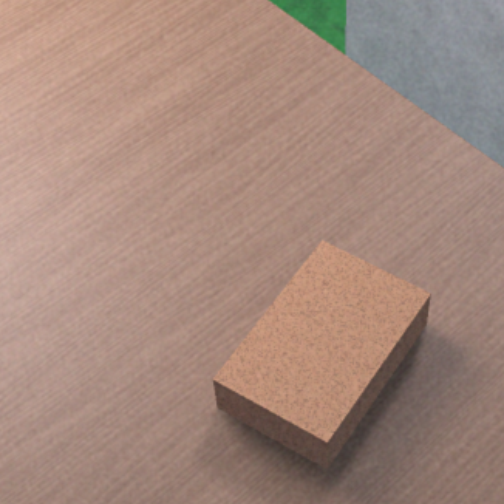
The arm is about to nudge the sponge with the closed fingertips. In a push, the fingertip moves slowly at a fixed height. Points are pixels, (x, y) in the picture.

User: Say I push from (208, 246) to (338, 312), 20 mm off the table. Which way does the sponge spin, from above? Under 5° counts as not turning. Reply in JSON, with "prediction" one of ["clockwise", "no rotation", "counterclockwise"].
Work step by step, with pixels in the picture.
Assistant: In the picture, it goes mostly right.
The center of mass is at (324, 350). Projected to the push's height, it's at (324, 342).
The push's line passes above the center of mass.
Pushing right, above the center of mass, turns it clockwise.
Answer: {"prediction": "clockwise"}
